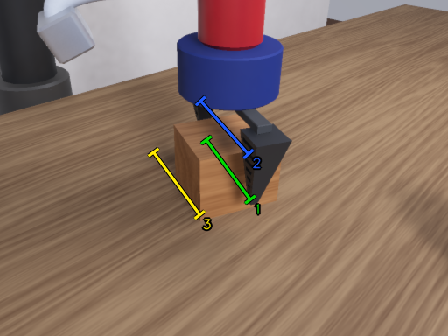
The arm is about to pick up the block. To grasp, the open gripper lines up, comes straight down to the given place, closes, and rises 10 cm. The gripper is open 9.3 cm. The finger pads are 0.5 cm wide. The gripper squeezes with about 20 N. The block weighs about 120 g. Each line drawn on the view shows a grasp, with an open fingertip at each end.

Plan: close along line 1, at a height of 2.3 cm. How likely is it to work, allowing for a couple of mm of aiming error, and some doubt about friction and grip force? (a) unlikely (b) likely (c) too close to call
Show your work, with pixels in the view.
Open fingertips: (206, 139) and (250, 199)
Way in: clear.
The fingers overlap it by 3.0 cm from their tips.
Width at the pads: 5.8 cm
Once gripped, the pads press on it head-on.
Weight: about 120 g
Center of mass: (225, 162), 0.1 cm horizontally from the middle of where it's gripped
The pads can hold that.
Answer: b
